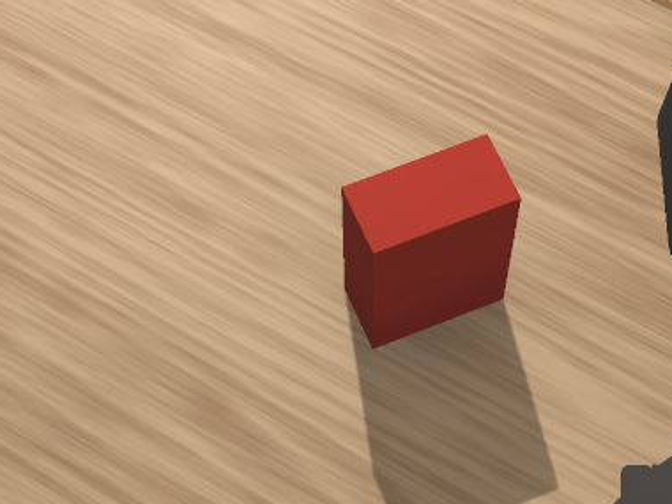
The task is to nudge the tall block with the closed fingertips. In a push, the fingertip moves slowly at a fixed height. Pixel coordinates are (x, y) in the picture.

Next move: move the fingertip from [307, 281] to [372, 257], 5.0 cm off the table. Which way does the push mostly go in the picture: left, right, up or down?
right

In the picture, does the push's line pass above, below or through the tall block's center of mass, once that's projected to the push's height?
Through it

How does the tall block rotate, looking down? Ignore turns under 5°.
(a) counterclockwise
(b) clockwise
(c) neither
c
